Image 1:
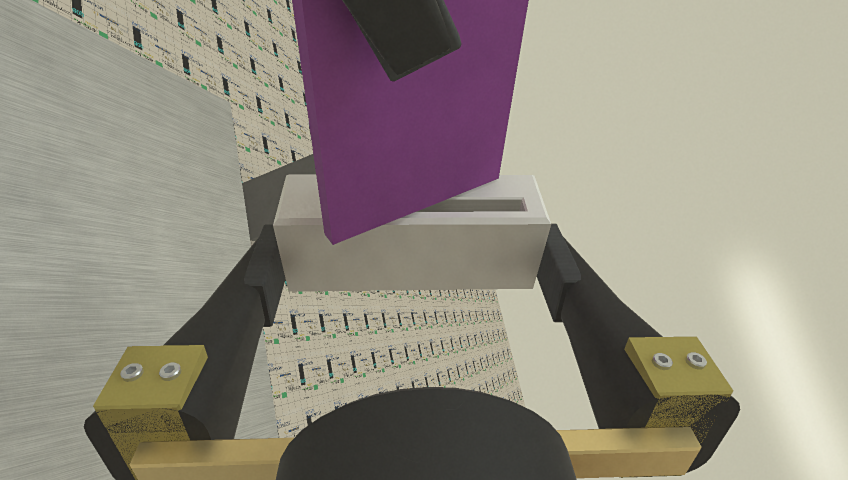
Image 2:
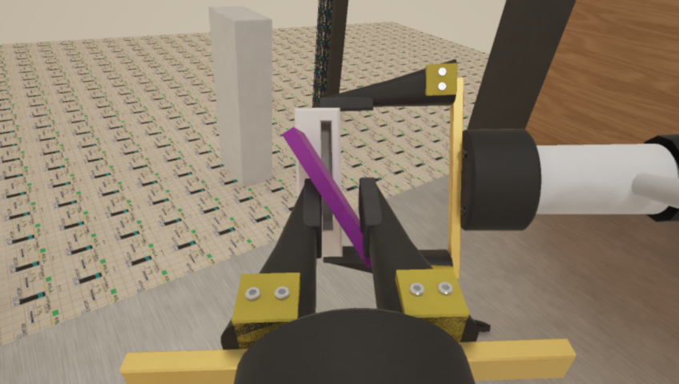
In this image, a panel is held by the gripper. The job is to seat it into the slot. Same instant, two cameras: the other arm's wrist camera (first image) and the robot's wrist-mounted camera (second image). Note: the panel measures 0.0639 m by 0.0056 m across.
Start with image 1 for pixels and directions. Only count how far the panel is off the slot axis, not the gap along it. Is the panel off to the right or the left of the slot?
It's off to the left.
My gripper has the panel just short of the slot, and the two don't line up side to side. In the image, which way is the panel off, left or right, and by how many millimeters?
Left, 2.9 mm
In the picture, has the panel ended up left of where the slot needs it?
Yes
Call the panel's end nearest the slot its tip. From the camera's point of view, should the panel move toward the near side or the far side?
Toward the far side.
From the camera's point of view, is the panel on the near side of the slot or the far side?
The near side.
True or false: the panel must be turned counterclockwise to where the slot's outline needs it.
False
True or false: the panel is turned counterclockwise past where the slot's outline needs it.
True
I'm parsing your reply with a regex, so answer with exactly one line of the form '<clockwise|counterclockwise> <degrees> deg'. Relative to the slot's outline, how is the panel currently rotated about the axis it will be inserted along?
counterclockwise 31 deg
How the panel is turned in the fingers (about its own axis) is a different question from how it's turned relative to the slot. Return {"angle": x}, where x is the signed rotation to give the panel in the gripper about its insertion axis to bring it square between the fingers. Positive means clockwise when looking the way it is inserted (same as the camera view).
{"angle": 31}
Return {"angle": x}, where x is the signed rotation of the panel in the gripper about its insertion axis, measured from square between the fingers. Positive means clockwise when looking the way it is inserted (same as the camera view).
{"angle": -31}
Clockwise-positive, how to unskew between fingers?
+31°
